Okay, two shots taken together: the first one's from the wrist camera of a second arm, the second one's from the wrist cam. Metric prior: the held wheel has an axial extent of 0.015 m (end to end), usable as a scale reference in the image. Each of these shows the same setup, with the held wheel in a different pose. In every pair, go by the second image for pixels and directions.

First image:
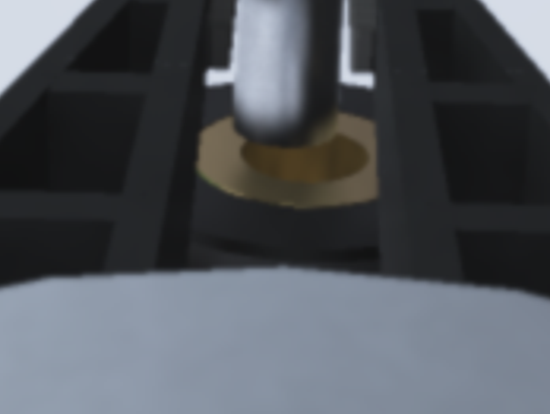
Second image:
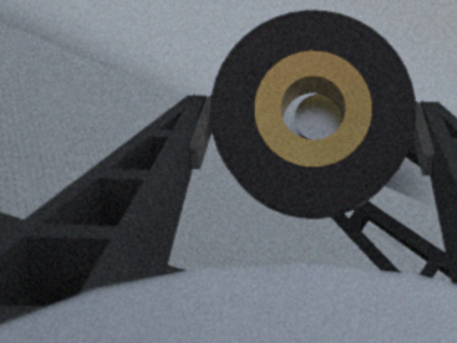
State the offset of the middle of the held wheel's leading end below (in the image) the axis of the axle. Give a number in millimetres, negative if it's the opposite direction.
+1.6
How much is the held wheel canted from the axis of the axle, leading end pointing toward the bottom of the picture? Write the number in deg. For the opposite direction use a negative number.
0
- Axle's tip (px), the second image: (318,117)
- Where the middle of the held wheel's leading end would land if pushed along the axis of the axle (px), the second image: (312,124)
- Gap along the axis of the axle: 2.7 mm

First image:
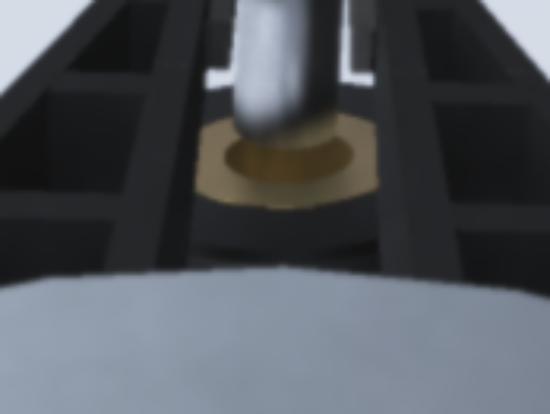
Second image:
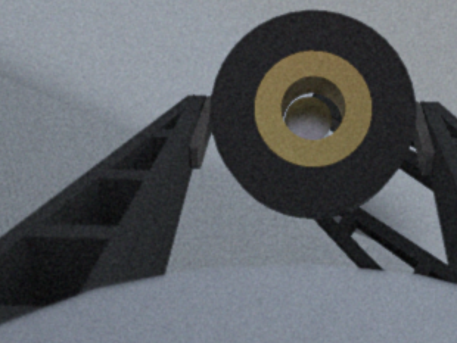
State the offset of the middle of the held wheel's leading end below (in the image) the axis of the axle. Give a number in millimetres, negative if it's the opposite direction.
+1.2
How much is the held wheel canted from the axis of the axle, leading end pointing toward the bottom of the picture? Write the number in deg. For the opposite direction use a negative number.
-3
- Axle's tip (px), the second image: (308,119)
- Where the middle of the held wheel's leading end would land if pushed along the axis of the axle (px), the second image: (312,125)
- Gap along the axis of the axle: 2.2 mm

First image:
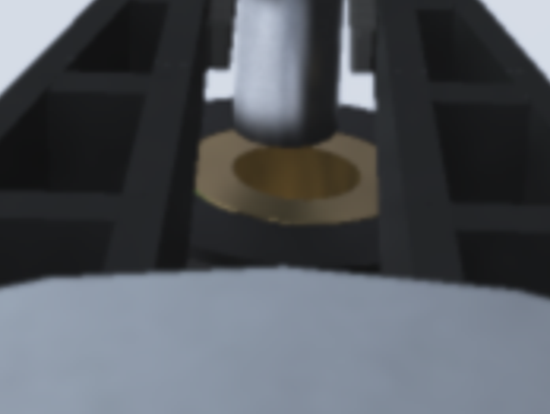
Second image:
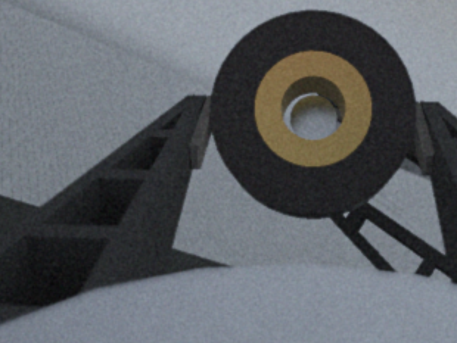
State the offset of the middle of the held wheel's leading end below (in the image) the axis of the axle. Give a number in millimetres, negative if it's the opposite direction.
+1.6
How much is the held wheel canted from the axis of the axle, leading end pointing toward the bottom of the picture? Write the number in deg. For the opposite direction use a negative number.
+1
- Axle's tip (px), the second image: (313,118)
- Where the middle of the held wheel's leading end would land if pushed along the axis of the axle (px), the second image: (313,125)
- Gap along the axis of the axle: 4.0 mm

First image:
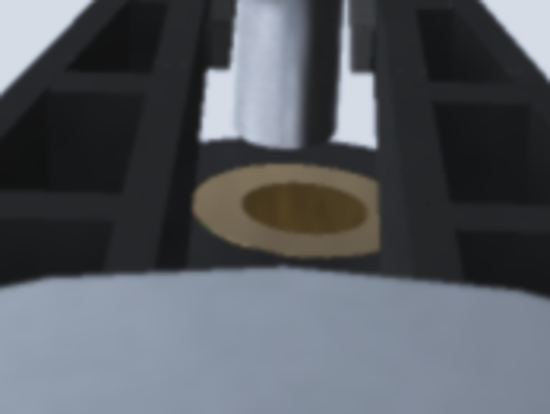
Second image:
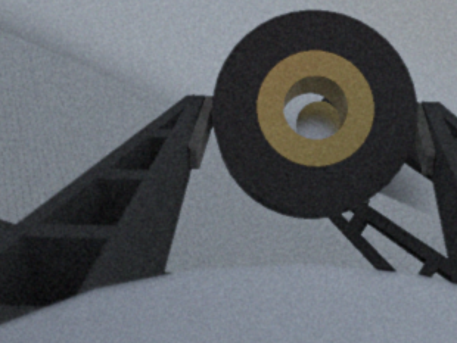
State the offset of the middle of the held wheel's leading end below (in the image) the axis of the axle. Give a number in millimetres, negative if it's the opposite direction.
+1.5
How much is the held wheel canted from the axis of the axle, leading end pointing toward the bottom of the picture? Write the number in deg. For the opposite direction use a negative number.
0
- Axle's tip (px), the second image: (318,123)
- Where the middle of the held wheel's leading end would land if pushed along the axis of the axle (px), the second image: (310,130)
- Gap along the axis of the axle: 8.4 mm

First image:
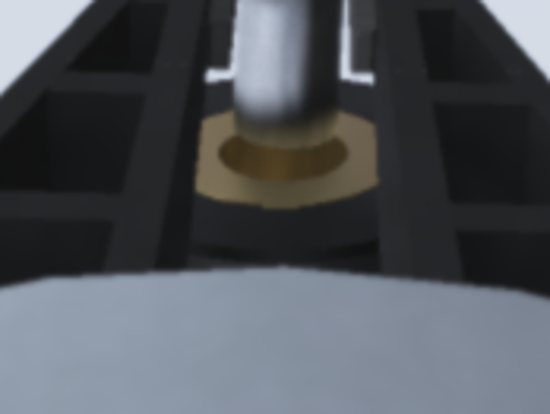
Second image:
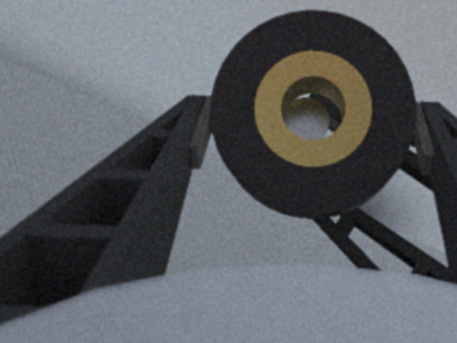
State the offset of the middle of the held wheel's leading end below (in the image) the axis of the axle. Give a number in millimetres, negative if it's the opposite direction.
+0.9
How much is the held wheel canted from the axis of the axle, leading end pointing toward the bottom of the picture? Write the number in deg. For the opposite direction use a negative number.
-2
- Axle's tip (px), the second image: (305,120)
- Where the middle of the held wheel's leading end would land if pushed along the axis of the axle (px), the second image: (312,124)
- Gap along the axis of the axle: 1.9 mm
